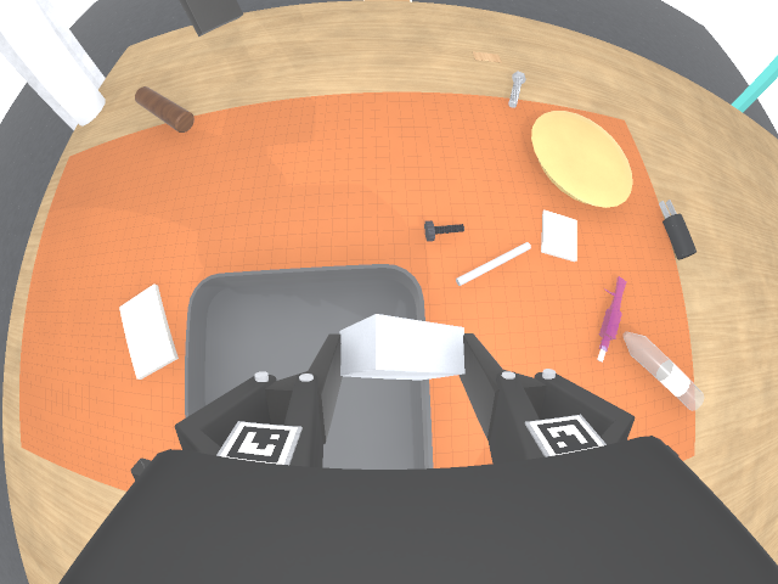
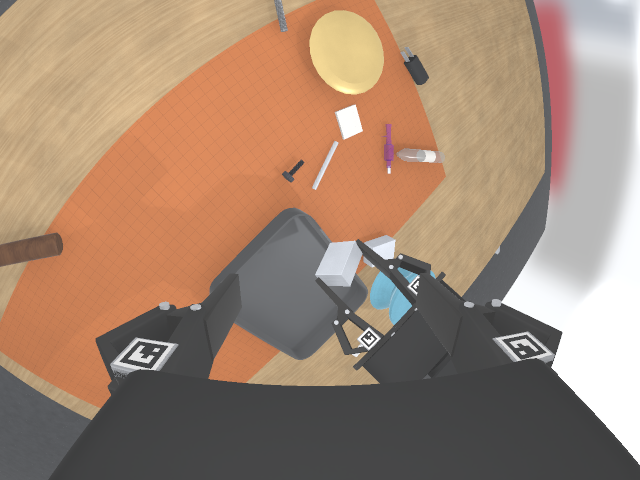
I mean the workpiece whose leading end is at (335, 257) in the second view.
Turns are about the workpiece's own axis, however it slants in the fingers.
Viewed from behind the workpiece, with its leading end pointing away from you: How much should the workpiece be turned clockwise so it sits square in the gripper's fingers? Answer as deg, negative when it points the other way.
-31
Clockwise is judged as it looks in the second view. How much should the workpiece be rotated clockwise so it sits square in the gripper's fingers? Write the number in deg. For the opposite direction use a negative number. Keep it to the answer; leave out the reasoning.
+31
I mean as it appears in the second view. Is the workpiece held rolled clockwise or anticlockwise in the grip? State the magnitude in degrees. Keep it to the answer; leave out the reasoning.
31 degrees anticlockwise
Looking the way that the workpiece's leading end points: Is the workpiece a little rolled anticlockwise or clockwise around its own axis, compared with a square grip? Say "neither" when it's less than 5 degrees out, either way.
Clockwise
